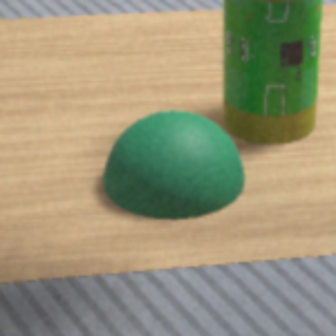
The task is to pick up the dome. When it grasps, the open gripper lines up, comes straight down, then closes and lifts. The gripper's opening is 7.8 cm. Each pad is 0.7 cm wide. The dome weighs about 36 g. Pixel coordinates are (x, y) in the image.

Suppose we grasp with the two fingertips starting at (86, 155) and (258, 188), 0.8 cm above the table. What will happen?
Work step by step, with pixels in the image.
Way in: clear.
The fingers overlap it by 2.2 cm from their tips.
Width at the pads: 5.7 cm
Once gripped, the pads press on it about 20° from head-on.
Weight: about 36 g
Center of mass: (174, 158), 0.6 cm horizontally from the middle of where it's gripped
The pads can hold that.
Answer: It's held firmly, and lifts cleanly.
